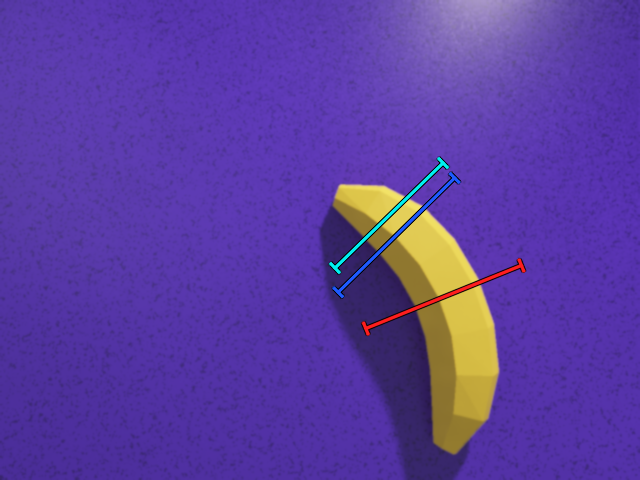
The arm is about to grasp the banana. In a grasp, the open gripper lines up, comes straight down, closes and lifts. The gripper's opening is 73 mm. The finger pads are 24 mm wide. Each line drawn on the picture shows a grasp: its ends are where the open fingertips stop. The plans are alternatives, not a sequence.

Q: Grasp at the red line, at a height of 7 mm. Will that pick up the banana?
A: Yes

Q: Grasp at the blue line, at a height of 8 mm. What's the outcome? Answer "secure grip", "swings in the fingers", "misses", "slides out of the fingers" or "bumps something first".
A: secure grip
